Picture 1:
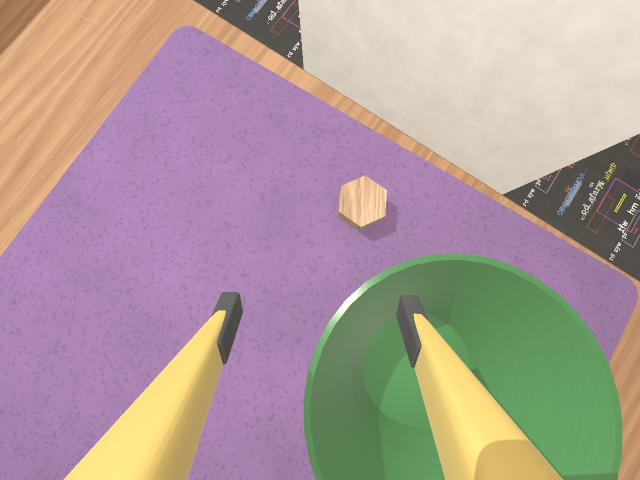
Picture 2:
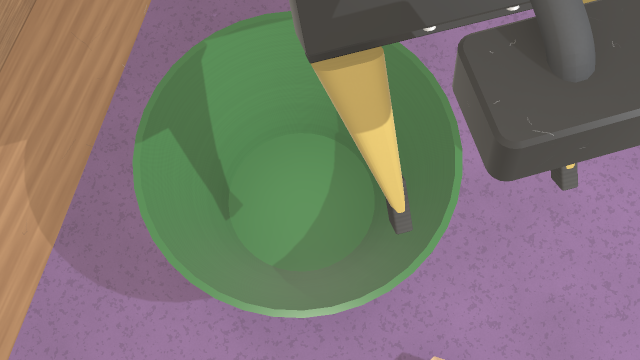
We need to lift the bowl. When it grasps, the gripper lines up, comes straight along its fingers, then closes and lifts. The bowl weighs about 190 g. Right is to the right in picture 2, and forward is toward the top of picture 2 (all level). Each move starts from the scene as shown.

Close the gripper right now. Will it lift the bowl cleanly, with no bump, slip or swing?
No

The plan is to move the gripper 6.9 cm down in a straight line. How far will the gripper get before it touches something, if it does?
About 4.0 cm
